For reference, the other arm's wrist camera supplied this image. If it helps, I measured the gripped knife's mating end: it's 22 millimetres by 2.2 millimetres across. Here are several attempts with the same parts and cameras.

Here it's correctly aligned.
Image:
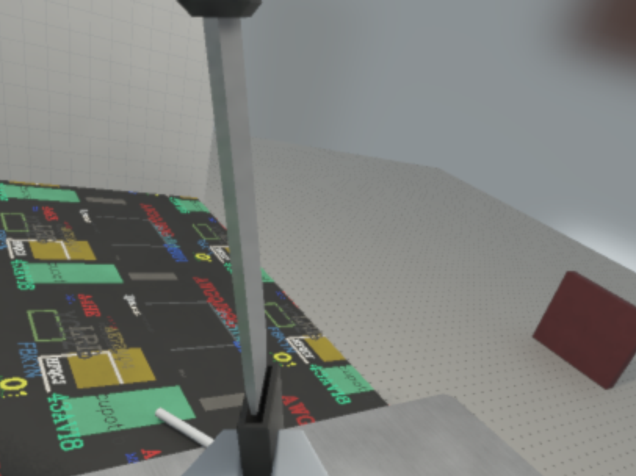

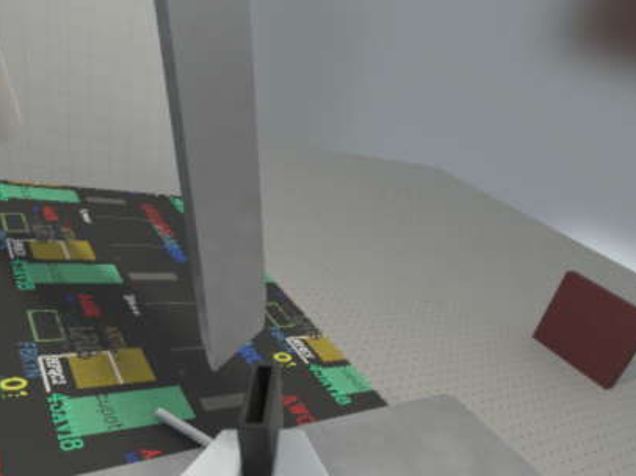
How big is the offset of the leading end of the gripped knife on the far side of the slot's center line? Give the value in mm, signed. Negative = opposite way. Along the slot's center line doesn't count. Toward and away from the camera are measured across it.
-3
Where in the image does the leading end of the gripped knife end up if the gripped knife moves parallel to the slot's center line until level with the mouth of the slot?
[245, 400]
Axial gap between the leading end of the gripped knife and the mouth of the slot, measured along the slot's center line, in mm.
15 mm

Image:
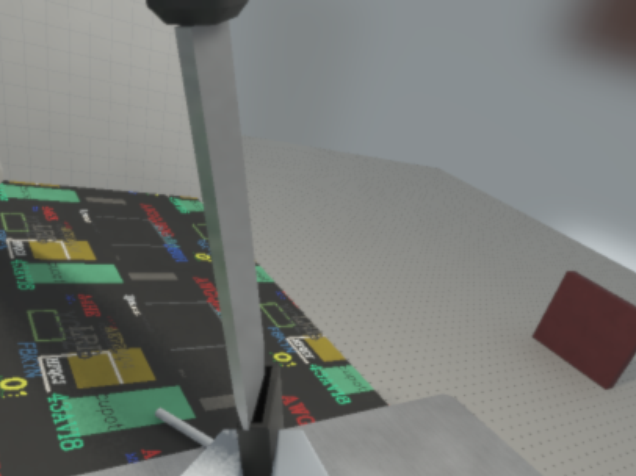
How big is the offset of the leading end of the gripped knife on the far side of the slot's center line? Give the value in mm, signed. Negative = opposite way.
-4
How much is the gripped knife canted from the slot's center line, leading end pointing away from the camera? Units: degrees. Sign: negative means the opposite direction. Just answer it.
+3
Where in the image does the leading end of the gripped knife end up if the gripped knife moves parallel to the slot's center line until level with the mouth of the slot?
[254, 402]
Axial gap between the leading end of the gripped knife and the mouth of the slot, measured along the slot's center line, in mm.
1 mm

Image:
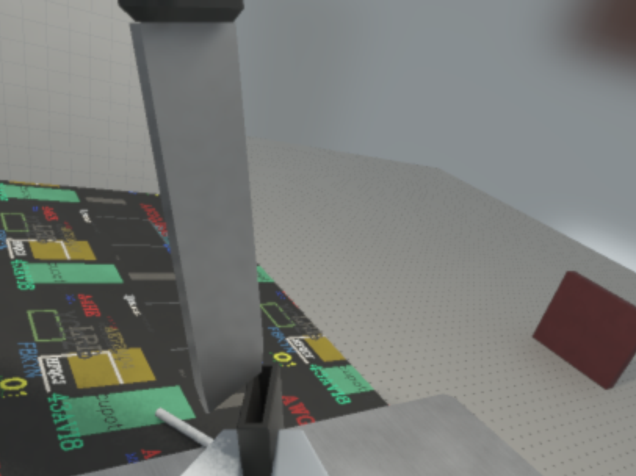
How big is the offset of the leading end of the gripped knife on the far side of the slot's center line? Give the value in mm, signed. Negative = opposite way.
+2
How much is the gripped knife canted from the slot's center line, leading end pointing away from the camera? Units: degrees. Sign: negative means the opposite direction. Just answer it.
0
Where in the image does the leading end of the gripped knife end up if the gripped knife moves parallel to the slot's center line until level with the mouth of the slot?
[234, 391]
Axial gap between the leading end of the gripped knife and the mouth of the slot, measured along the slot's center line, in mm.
0 mm

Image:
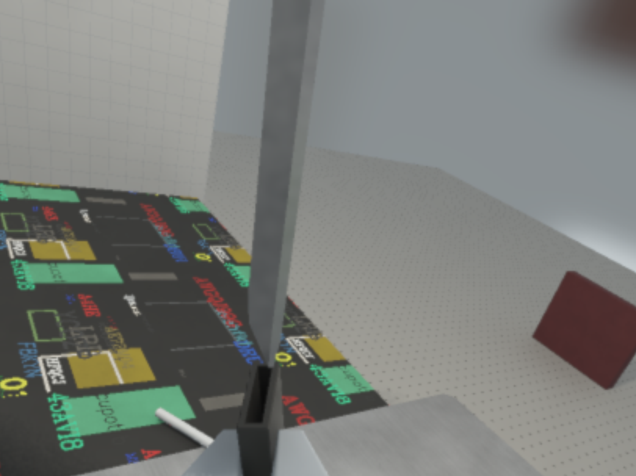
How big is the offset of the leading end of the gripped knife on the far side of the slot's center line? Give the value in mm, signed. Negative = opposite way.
+8
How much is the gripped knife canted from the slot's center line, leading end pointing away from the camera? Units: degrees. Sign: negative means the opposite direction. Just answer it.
+2
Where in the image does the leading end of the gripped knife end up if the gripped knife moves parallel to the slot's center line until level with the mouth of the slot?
[263, 373]
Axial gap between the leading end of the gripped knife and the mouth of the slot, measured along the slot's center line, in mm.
9 mm
